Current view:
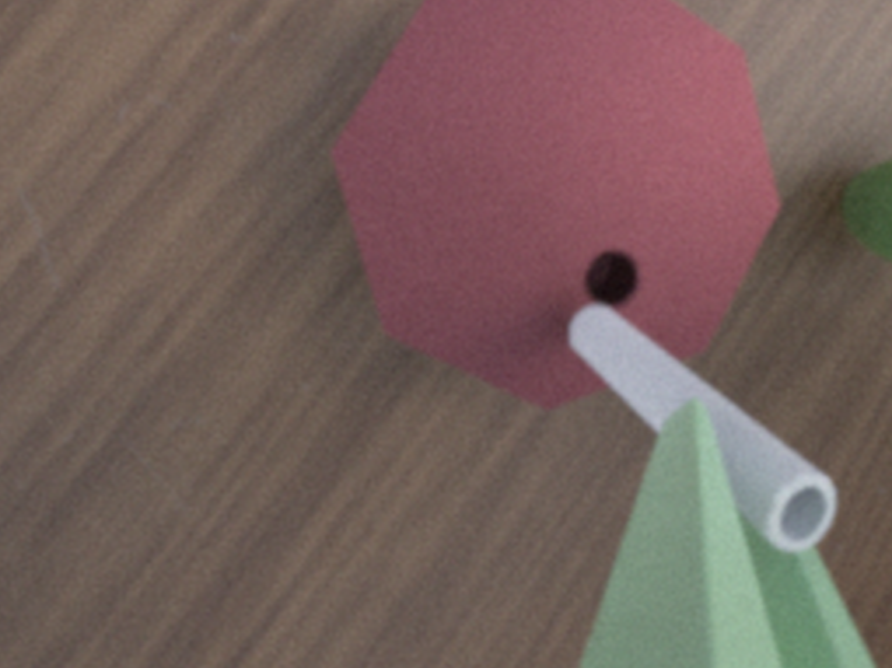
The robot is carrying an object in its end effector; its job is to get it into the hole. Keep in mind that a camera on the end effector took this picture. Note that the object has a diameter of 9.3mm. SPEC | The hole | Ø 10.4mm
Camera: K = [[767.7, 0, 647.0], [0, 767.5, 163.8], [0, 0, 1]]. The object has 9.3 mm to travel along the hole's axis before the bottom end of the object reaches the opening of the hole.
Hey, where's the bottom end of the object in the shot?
(593, 330)

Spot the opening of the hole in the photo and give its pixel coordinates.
(613, 279)

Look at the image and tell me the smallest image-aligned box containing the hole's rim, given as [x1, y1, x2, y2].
[587, 253, 638, 305]

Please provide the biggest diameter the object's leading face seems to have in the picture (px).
52

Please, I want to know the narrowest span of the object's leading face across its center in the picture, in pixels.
44

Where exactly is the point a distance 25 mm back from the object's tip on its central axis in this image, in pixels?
(656, 385)

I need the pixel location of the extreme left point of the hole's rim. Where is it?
(587, 281)

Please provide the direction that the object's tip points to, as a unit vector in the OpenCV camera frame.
[-0.45, -0.15, 0.88]

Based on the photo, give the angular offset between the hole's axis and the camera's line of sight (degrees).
19

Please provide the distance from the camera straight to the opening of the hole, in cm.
15.2 cm

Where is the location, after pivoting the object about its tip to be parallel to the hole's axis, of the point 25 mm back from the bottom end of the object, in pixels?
(636, 368)

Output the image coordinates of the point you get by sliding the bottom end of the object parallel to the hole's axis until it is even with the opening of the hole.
(581, 319)

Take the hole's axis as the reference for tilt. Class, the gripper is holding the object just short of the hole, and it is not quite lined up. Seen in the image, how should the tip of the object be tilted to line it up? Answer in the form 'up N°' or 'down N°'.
down 7°

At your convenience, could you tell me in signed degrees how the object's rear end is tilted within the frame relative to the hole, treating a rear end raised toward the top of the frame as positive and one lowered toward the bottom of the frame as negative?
-7°

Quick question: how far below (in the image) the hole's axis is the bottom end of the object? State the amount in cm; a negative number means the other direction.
0.74

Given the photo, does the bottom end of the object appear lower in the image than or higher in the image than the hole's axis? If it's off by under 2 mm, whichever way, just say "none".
Lower

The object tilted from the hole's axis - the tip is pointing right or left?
Left

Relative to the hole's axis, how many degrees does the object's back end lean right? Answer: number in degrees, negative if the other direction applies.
8

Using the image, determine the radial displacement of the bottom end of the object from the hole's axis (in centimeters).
0.98

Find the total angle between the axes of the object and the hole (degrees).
11
